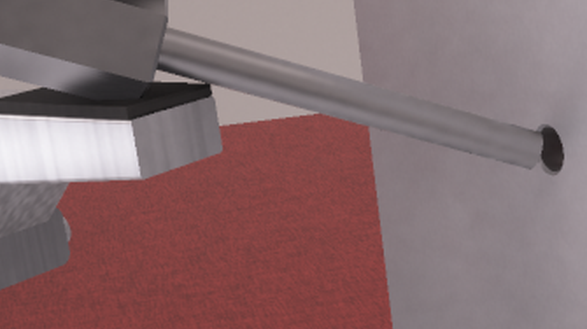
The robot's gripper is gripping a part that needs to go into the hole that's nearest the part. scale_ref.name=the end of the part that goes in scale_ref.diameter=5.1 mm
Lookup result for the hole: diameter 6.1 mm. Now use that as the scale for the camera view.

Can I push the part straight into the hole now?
No. Swing the part's tail end 25.2° toward the bottom of the picture and 6.0° nearer to the camera, pivoting on its tip. Then push it straight in.
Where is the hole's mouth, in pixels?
(548, 149)
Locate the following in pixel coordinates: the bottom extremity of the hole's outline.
(553, 172)
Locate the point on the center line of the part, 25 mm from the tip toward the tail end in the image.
(354, 101)
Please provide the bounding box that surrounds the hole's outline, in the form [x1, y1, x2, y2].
[535, 127, 562, 172]
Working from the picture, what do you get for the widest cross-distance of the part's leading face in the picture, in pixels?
39
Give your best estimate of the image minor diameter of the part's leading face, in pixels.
15
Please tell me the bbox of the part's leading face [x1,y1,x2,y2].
[524, 131, 542, 169]
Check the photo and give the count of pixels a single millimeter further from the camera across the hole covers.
4.1
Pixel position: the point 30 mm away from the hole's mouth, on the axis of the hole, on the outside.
(346, 194)
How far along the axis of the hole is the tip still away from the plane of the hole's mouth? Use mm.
2 mm
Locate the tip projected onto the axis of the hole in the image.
(535, 152)
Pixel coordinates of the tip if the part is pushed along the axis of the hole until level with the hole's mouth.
(547, 147)
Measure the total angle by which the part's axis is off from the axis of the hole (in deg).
25.9
